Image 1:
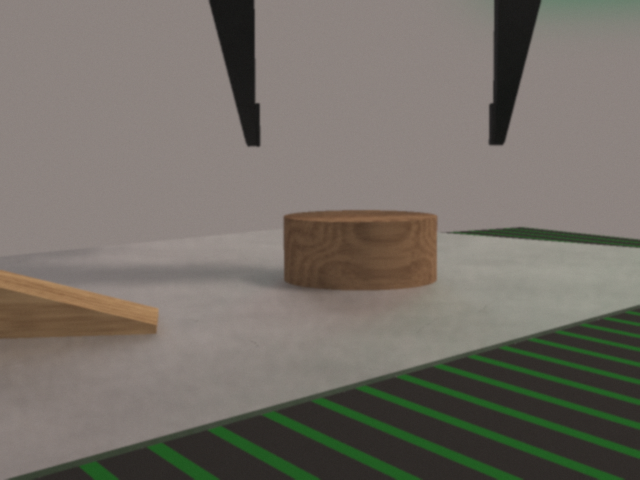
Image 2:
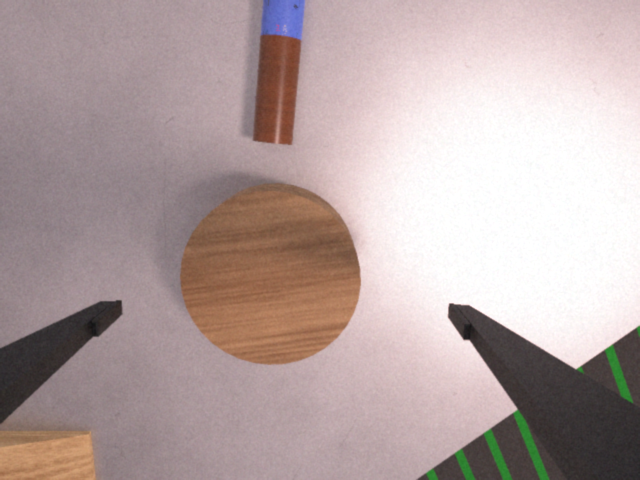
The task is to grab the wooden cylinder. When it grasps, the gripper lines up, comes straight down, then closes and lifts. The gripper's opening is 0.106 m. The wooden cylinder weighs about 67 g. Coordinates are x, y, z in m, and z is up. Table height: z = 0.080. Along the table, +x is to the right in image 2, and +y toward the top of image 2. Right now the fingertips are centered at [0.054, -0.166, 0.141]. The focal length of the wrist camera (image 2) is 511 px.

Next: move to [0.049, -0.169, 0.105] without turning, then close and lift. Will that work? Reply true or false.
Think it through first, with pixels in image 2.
Open fingertips: [145, 284] and [413, 287]
Their height above the table: 0.025 m
Way in: clear.
The fingers overlap it by 0.004 m from their tips.
Width at the pads: 0.069 m
Once gripped, the pads press on it head-on.
Weight: about 67 g
Center of mass: [273, 270], 0.003 m horizontally from the middle of where it's gripped
The pads can hold that.
Answer: true

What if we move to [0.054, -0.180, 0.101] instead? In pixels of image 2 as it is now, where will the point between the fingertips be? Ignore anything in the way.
[292, 308]
